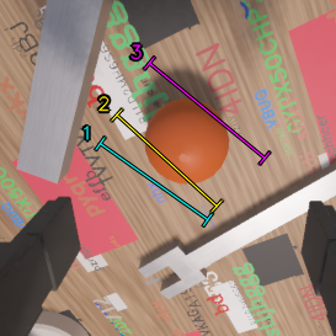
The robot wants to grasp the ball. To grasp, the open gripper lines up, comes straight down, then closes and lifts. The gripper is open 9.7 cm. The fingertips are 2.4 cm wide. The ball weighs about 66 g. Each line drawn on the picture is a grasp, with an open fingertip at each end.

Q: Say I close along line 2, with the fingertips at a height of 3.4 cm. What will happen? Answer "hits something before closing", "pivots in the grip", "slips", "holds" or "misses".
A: holds
